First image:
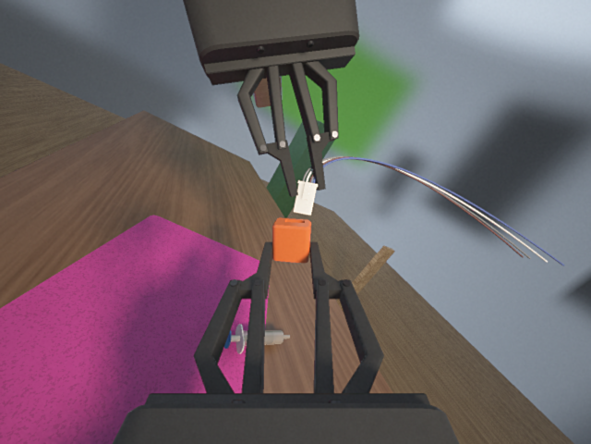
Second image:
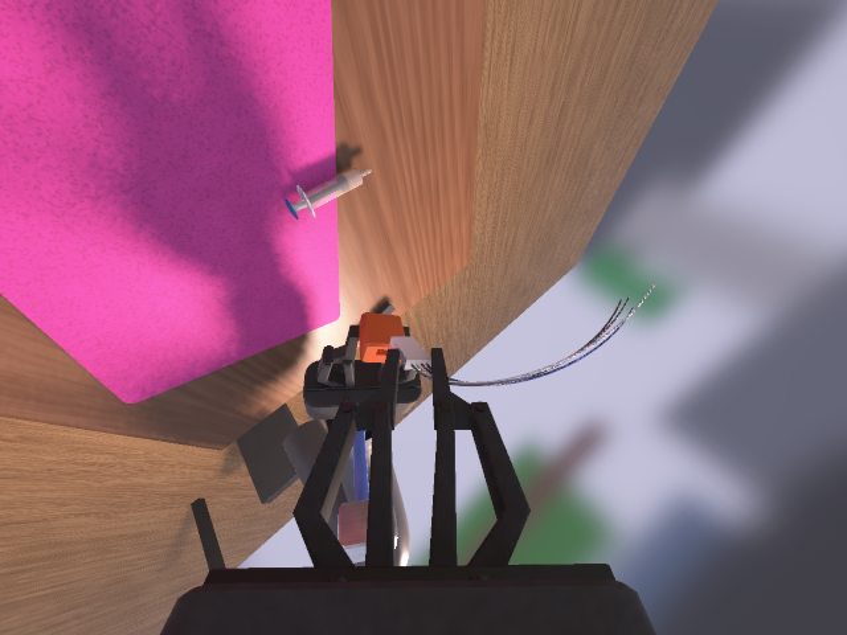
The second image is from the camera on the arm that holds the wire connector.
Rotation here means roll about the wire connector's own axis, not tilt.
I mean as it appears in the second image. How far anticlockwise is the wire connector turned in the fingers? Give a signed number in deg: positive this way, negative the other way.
-15.1

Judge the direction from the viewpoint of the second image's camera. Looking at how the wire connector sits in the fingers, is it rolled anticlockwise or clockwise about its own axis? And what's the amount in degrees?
clockwise, 15.1°
